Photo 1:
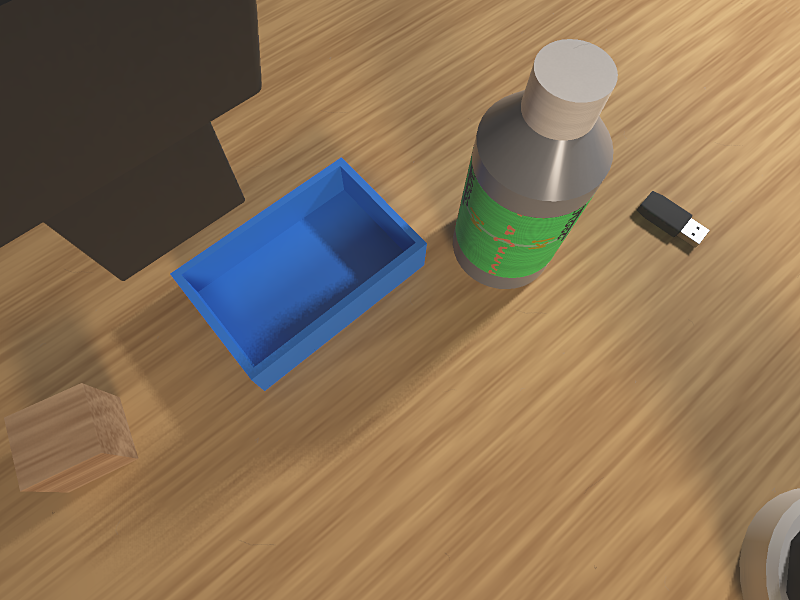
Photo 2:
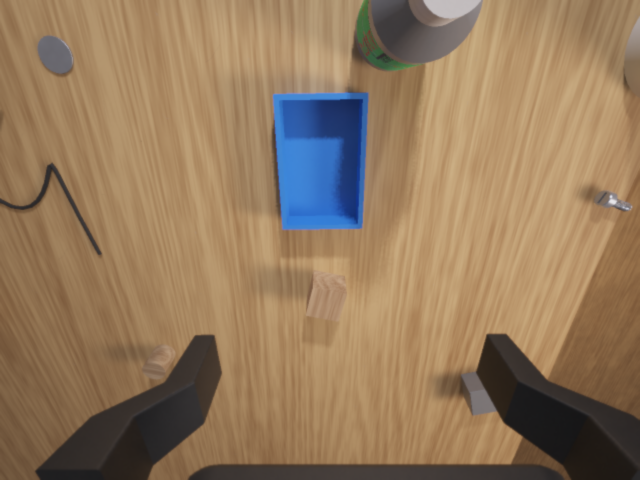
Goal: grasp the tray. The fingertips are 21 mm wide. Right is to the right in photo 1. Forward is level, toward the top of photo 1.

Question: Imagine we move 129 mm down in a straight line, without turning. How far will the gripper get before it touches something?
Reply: All the way
